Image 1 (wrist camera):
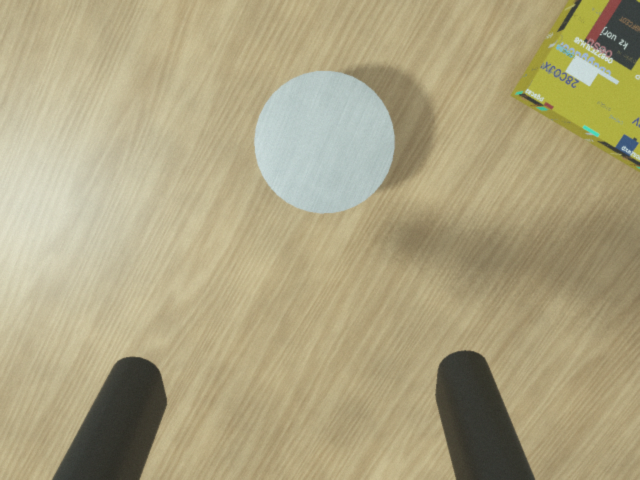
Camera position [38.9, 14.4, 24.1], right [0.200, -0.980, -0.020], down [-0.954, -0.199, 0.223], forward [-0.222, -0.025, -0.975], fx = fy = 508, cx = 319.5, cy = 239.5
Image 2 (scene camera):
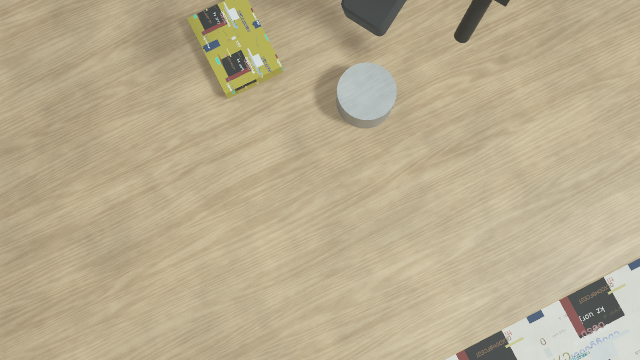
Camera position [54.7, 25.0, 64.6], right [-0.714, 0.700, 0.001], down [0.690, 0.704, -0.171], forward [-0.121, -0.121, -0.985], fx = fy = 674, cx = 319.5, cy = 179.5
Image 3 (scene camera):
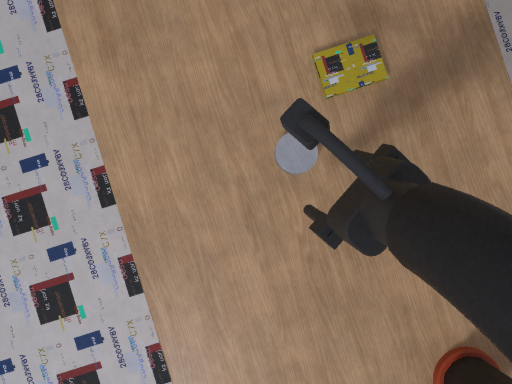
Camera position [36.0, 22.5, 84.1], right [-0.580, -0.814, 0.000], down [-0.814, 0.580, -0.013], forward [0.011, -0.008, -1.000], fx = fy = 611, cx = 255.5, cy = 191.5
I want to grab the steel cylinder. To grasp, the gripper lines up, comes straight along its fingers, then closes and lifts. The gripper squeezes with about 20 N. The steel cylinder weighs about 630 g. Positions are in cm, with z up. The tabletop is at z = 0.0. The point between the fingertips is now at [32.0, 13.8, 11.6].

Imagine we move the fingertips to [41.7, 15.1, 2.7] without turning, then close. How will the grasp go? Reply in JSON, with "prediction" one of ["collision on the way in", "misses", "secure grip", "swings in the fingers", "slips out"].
{"prediction": "slips out"}
